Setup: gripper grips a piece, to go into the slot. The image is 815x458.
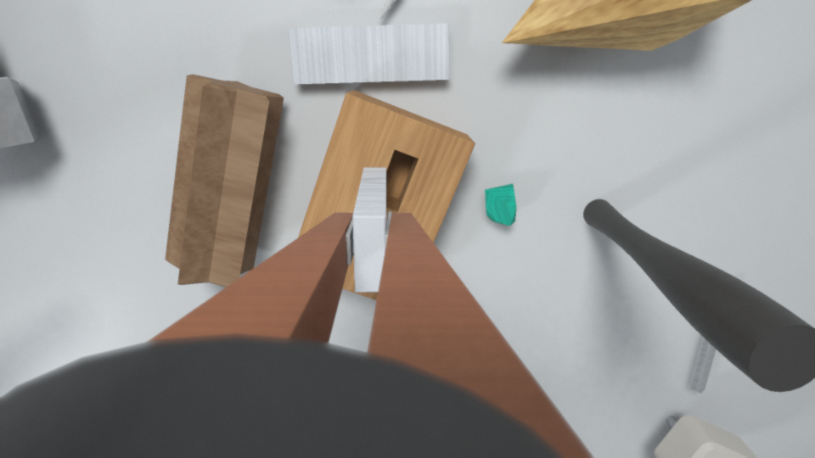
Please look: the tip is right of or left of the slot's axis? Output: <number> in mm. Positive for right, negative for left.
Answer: -8.3
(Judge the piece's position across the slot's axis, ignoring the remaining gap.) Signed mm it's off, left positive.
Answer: 8.3 mm
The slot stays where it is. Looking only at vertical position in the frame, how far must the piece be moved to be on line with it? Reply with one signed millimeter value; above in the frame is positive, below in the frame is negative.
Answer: +4.0 mm
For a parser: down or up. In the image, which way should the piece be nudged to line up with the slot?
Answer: up
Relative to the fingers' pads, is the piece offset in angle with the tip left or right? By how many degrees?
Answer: Left, 3°
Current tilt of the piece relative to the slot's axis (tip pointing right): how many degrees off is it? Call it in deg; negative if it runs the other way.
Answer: -2
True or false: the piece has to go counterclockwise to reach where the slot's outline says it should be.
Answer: False.
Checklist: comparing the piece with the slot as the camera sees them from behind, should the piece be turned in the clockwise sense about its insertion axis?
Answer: Yes
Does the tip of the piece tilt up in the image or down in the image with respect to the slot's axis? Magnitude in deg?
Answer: Up, 1°
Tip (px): [375, 194]
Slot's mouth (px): [396, 181]
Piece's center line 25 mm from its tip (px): [373, 212]
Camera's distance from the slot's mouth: 21.2 cm
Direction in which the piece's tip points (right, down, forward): [-0.04, -0.32, 0.95]
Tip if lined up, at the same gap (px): [395, 185]
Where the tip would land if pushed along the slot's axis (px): [376, 190]
